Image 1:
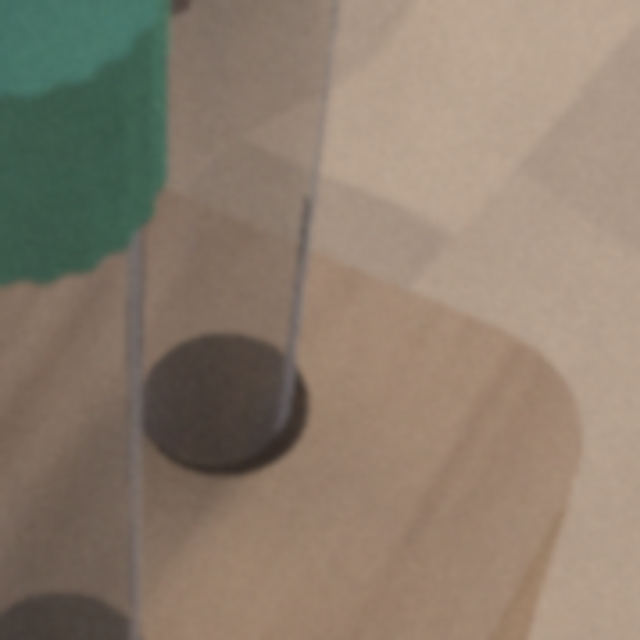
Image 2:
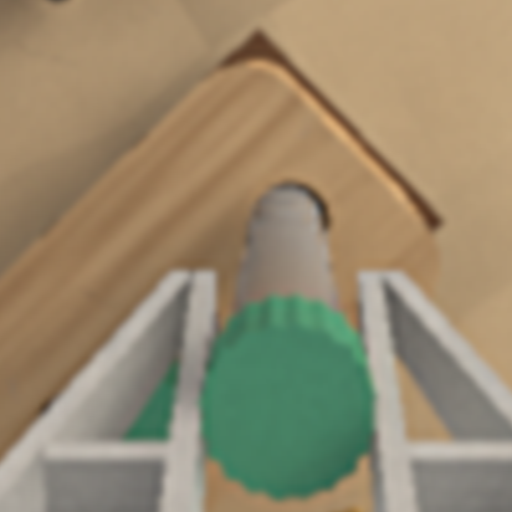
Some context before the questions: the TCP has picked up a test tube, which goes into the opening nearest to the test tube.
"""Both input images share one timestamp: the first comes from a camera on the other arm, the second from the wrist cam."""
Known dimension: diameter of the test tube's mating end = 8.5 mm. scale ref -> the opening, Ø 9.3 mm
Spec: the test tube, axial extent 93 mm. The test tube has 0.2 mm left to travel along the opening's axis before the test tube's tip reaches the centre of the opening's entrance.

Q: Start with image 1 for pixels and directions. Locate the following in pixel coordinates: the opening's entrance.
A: (224, 403)
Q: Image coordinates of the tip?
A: (211, 403)
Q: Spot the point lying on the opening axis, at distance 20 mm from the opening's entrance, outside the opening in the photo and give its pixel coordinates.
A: (235, 173)
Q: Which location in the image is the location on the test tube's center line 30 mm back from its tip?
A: (237, 32)
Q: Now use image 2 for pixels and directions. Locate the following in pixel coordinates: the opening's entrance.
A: (290, 220)
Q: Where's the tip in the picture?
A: (285, 220)
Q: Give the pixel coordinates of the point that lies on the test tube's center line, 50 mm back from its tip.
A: (286, 289)
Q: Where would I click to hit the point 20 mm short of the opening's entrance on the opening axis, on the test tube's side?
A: (289, 241)
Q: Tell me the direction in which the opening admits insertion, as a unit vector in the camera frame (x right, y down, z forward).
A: [0.01, -0.06, 1.00]
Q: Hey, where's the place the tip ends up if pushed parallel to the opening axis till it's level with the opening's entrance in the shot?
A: (285, 220)
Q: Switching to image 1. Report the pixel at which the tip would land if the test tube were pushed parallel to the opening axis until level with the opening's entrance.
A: (211, 406)
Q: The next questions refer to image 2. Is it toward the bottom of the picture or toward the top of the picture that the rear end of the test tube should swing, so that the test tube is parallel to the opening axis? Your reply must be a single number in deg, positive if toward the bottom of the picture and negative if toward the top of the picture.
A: -1
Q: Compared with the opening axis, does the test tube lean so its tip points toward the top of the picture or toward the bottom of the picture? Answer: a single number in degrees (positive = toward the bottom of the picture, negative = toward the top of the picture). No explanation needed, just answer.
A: -1
